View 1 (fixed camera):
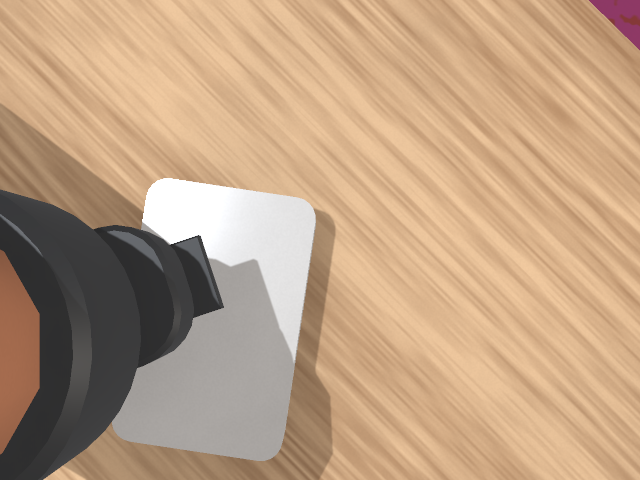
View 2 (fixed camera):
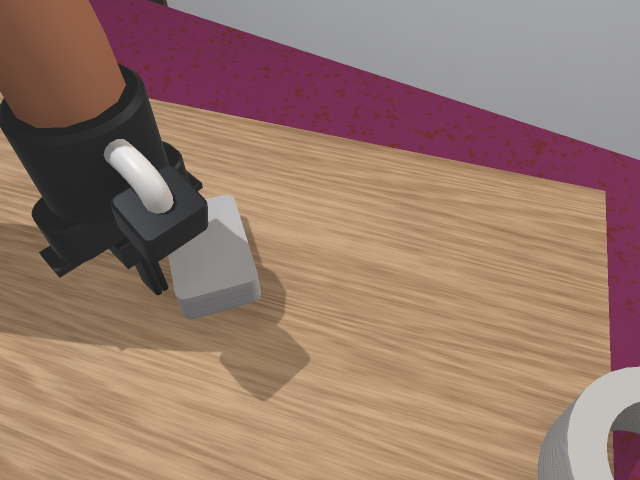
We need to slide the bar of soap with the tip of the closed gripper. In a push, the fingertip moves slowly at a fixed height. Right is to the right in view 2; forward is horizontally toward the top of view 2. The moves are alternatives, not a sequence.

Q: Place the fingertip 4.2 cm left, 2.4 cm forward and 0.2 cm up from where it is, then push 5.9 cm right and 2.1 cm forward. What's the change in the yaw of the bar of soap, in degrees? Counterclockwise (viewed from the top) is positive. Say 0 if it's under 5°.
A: -20

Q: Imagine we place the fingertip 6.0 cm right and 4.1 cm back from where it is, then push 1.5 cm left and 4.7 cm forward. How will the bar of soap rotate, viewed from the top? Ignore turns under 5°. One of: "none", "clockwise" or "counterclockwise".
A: none
